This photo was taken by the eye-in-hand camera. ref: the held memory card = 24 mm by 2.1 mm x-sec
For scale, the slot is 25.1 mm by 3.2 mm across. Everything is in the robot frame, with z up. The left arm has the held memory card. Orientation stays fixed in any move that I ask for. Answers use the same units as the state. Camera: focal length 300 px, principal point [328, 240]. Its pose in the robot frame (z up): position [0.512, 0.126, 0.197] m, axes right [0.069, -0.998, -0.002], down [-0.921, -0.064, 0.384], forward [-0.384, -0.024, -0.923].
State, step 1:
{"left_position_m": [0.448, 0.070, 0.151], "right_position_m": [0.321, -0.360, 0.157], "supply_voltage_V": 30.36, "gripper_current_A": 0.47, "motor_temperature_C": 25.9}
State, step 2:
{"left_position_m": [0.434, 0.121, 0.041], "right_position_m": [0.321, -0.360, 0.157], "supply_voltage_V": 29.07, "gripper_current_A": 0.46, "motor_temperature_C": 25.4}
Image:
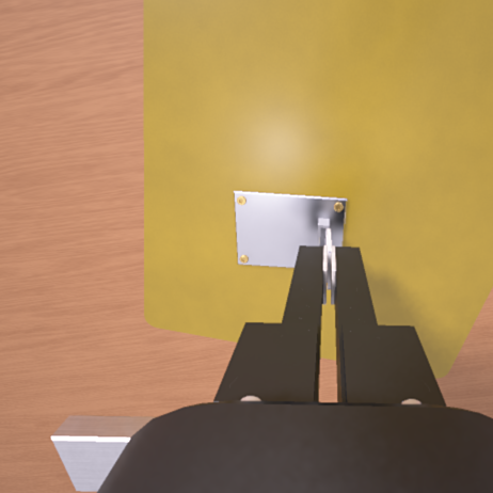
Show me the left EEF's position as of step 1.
[0.448, 0.070, 0.151]
